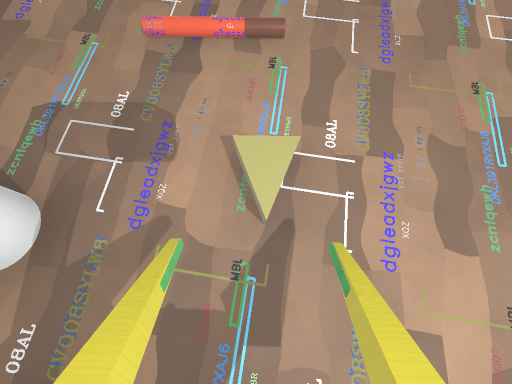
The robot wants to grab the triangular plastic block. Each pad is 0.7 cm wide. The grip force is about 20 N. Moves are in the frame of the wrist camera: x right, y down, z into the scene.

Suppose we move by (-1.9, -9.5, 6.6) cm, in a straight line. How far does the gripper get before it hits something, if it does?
About 7.4 cm
